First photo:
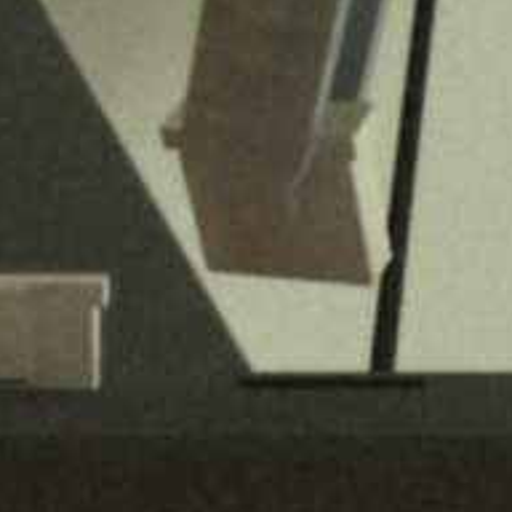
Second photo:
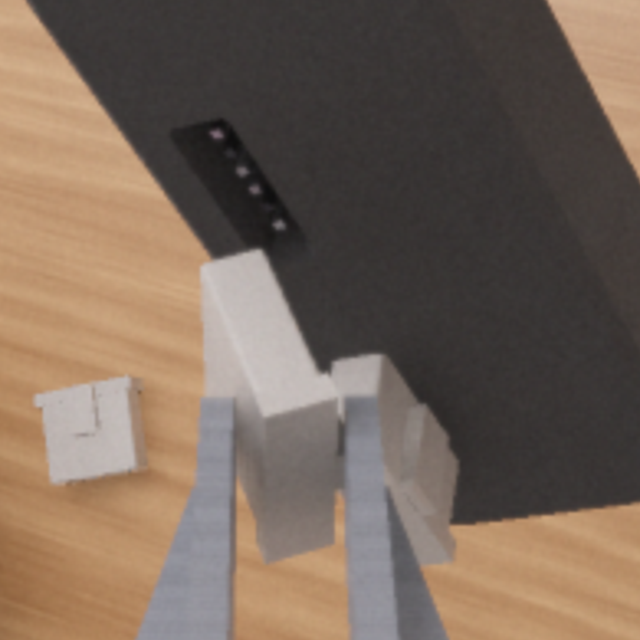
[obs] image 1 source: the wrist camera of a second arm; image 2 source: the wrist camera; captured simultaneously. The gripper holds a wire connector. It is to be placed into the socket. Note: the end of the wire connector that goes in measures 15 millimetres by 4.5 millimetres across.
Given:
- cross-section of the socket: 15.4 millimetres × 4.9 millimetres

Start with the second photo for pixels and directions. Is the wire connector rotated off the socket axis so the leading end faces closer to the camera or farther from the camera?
farther

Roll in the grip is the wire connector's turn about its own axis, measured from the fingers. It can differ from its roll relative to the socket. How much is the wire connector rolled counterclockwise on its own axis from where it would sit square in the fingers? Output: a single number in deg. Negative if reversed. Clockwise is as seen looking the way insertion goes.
-1

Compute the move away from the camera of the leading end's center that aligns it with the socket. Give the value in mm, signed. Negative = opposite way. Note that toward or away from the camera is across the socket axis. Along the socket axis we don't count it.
-2.4

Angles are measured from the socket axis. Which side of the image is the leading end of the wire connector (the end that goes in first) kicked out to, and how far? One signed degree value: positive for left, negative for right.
28°

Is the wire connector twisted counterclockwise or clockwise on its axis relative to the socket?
clockwise

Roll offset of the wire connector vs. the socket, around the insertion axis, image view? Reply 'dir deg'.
cw 27
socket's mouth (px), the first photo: (331, 383)
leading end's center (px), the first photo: (298, 265)
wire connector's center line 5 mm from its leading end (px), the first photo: (287, 214)
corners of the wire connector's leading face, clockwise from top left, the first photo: (227, 243), (393, 256), (374, 289), (205, 274)
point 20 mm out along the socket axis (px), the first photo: (332, 139)
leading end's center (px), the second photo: (232, 324)
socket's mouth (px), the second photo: (244, 196)
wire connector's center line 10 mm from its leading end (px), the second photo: (279, 434)
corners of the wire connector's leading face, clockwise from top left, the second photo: (198, 261), (262, 245), (264, 383), (204, 399)
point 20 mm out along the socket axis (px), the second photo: (189, 419)
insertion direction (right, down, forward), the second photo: [0.17, -0.73, 0.66]
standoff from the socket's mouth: 9.7 mm
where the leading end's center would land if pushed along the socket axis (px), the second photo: (257, 221)
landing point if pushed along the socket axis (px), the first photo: (297, 382)

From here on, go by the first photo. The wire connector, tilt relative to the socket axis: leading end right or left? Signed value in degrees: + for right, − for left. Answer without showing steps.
+10

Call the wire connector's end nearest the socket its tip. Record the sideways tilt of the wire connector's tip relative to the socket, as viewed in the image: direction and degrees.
Right, 10°

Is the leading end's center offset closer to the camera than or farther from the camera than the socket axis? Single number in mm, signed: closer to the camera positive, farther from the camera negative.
-0.2
